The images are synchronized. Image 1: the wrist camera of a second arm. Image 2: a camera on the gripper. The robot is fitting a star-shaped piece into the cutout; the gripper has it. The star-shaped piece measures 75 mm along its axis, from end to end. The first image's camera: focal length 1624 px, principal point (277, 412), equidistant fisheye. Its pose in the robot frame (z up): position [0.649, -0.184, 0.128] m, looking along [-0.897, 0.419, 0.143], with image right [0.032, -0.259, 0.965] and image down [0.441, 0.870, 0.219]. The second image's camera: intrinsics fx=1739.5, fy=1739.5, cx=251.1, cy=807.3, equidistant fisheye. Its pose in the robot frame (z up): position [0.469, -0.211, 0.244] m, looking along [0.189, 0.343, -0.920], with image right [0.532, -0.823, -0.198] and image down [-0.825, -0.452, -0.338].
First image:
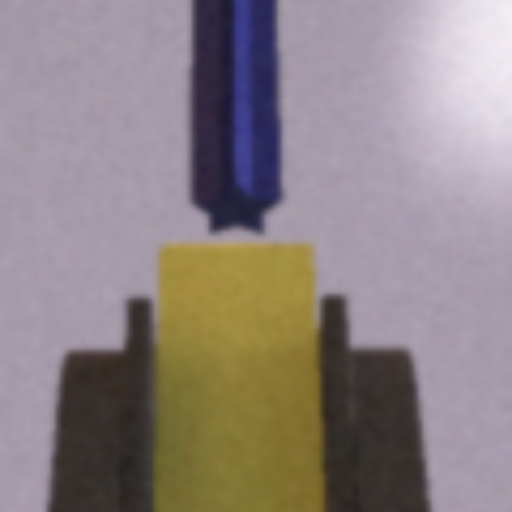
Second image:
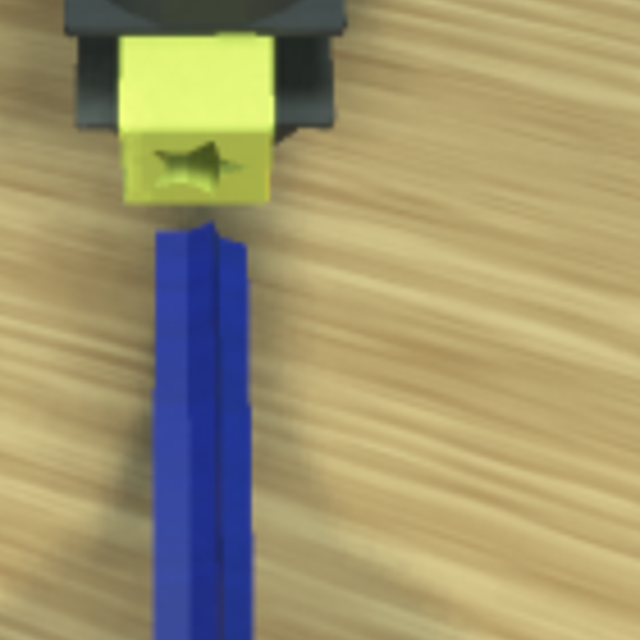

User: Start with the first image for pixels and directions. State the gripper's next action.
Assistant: It's lined up and straight, so slide it straight in.
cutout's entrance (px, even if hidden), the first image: (236, 286)
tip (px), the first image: (236, 211)
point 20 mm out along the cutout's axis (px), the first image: (235, 92)
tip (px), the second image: (196, 245)
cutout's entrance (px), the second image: (196, 167)
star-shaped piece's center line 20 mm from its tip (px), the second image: (198, 480)
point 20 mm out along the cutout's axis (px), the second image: (197, 390)
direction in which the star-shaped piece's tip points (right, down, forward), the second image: [-0.02, -0.98, 0.21]
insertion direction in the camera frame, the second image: [-0.02, -0.98, 0.21]
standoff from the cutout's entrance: 7 mm
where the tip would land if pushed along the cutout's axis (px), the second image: (196, 167)
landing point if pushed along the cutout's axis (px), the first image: (236, 286)
